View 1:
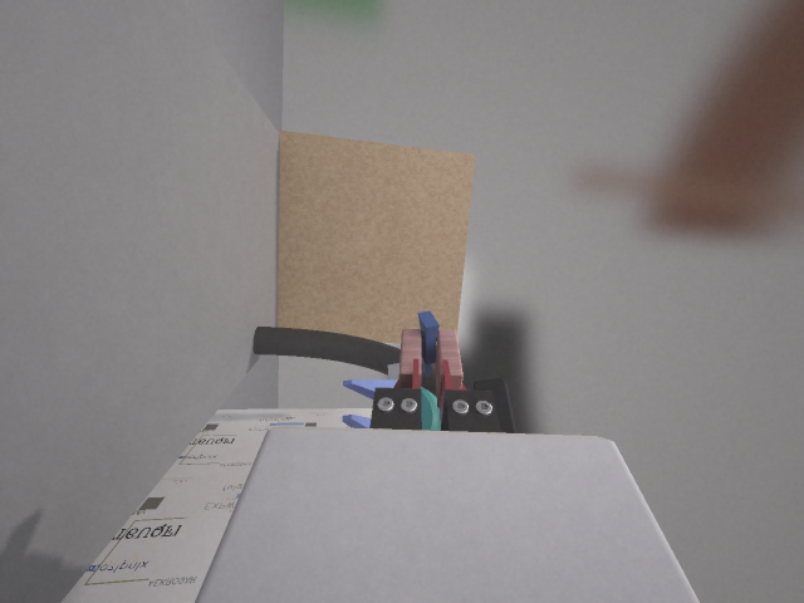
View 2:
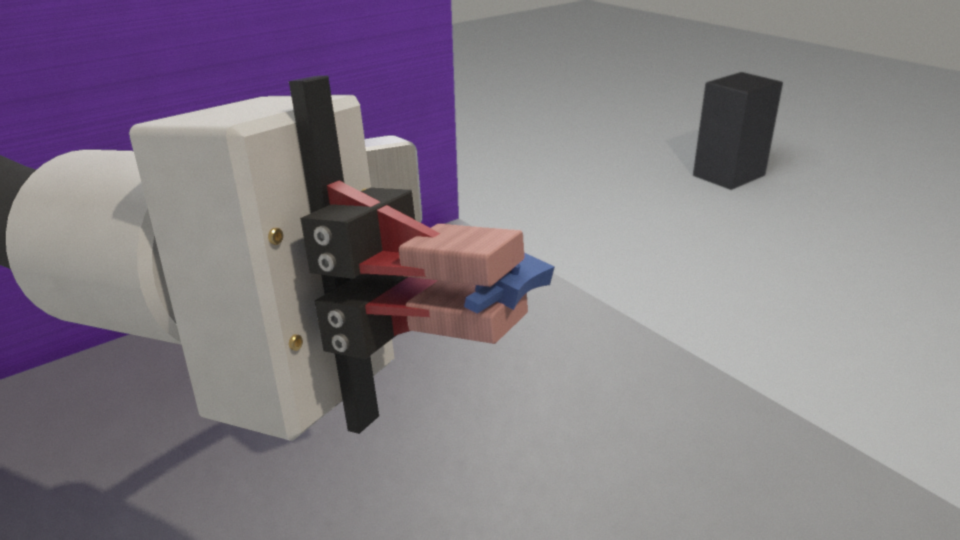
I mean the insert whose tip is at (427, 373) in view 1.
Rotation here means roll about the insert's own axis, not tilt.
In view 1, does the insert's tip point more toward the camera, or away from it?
Away
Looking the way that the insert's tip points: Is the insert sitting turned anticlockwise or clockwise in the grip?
Anticlockwise
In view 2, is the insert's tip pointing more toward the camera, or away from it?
Toward
